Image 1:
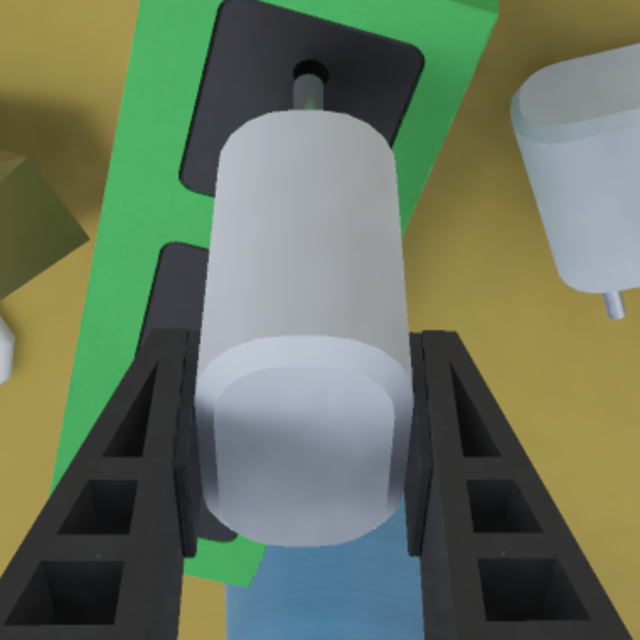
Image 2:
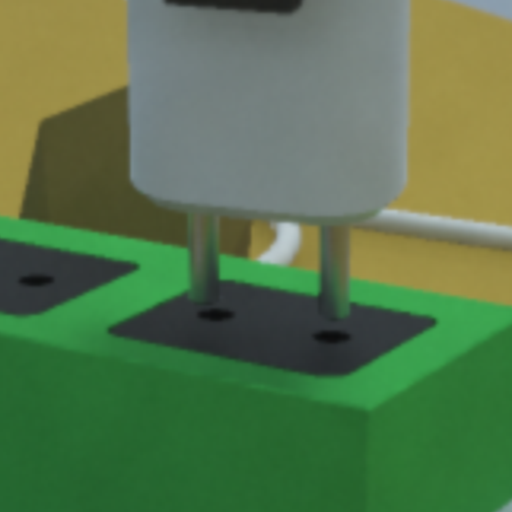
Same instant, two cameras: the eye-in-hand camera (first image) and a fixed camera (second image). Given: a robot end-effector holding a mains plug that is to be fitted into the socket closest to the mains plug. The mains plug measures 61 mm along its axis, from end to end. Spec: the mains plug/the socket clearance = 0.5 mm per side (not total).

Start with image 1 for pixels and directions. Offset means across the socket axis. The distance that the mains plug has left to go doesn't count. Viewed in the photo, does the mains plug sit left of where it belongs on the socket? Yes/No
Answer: No

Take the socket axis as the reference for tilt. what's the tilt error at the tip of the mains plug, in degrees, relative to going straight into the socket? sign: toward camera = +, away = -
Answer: -2°

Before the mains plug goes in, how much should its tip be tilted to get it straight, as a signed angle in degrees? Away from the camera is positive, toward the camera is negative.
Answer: -2°

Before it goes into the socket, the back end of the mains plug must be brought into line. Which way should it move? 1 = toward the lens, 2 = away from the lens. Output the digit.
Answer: 2

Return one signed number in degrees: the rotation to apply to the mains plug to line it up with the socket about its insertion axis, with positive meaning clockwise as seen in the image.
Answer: 14

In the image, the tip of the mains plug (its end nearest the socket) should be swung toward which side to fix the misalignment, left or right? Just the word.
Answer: right

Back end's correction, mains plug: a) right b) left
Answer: b

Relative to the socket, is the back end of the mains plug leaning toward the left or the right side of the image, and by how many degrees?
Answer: Toward the right side, 5 degrees
